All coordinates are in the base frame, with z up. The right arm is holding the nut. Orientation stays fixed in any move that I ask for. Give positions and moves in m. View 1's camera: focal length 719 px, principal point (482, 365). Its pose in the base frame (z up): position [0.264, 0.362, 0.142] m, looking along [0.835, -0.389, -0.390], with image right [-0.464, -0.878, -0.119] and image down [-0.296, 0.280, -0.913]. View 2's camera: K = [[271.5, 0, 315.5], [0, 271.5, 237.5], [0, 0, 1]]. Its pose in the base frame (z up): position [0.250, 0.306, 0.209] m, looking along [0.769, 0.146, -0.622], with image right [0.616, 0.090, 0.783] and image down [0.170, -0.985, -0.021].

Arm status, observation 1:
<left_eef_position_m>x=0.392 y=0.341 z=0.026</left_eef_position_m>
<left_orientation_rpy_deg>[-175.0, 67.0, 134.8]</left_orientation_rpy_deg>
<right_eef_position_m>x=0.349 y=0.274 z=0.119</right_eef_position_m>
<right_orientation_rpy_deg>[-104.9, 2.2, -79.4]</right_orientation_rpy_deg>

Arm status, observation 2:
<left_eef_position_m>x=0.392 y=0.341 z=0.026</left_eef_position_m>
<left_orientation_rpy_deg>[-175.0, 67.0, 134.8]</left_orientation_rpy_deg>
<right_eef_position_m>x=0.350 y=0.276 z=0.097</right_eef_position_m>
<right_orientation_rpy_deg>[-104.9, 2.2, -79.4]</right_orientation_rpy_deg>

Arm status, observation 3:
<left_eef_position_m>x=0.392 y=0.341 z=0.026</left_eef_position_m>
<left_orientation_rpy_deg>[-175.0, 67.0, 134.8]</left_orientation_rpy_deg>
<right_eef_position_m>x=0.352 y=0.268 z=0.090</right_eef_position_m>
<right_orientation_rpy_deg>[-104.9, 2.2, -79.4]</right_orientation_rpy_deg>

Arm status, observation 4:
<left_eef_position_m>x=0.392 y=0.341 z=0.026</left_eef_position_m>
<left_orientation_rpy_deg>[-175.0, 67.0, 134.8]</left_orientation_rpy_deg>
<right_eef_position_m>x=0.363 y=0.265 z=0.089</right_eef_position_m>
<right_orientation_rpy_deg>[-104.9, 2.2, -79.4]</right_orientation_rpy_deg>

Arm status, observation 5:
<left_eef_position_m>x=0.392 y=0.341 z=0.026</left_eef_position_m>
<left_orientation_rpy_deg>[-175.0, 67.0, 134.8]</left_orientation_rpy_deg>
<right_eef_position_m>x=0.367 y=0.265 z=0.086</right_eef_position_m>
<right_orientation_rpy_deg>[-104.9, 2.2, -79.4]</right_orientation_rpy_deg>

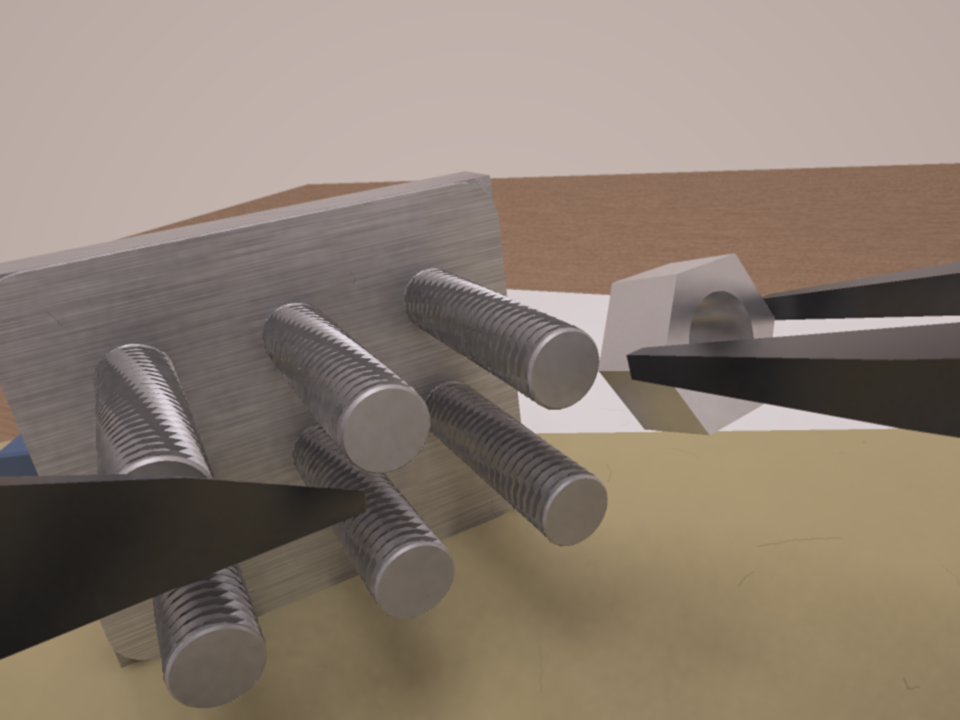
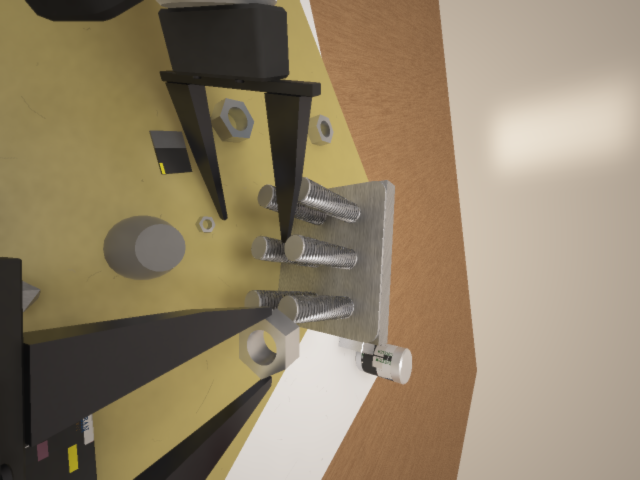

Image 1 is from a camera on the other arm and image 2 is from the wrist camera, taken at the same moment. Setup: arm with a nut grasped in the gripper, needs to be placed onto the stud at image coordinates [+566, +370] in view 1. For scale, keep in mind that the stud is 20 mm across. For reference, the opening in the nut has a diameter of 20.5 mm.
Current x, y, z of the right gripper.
x=0.367 y=0.265 z=0.086

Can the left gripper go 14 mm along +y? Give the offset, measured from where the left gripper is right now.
x=0.000 y=0.014 z=0.000

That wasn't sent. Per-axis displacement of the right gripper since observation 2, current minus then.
x=0.017 y=-0.011 z=-0.011
